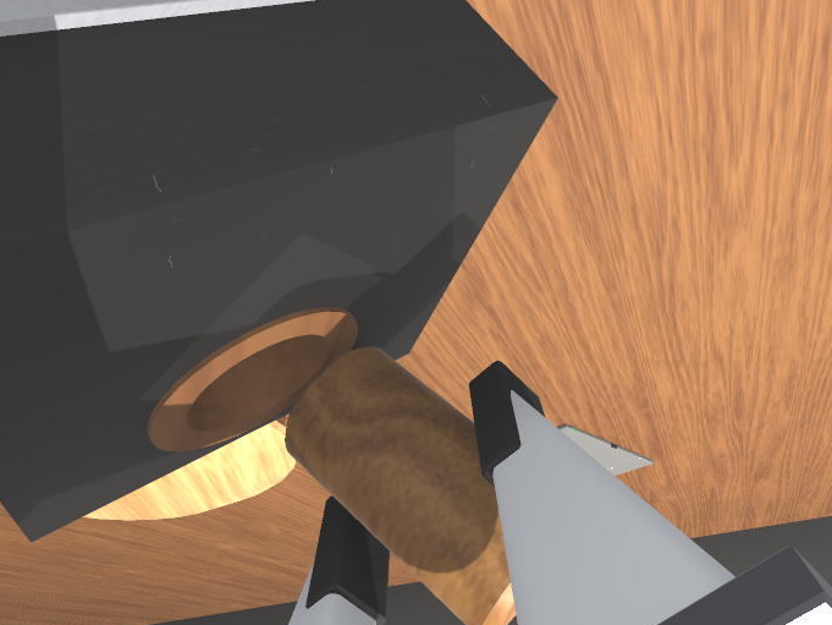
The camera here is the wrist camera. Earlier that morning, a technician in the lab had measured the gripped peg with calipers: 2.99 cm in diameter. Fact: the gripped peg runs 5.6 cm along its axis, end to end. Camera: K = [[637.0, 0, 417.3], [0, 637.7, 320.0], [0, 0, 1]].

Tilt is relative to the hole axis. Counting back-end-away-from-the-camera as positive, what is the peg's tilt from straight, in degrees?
-12 degrees
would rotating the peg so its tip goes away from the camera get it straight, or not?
no
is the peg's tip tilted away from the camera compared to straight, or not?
yes
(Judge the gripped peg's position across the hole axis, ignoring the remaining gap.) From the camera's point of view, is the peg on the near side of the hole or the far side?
The far side.
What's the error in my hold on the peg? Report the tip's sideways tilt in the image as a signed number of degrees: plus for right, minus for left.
-13°
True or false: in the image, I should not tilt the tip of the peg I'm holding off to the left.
True
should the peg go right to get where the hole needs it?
no
